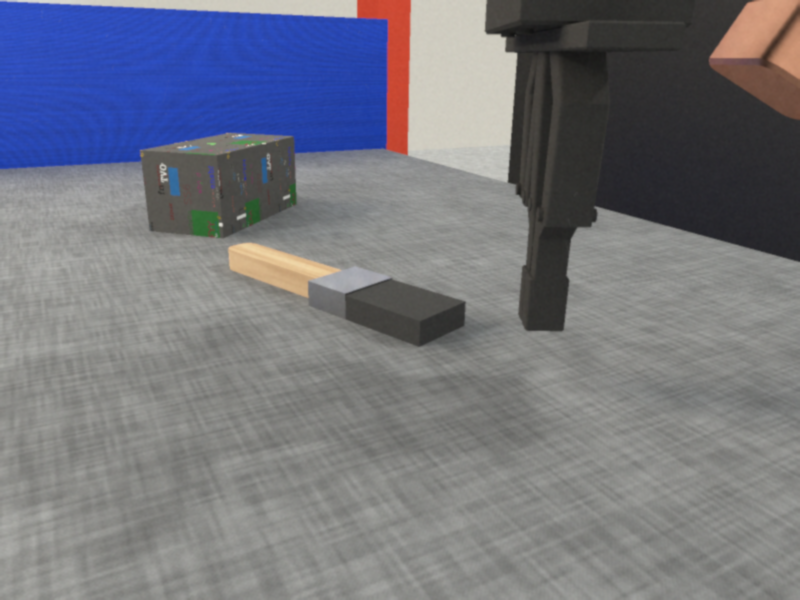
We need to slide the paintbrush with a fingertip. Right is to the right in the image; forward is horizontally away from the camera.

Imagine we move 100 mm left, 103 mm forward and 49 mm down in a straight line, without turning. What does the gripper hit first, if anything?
The paintbrush
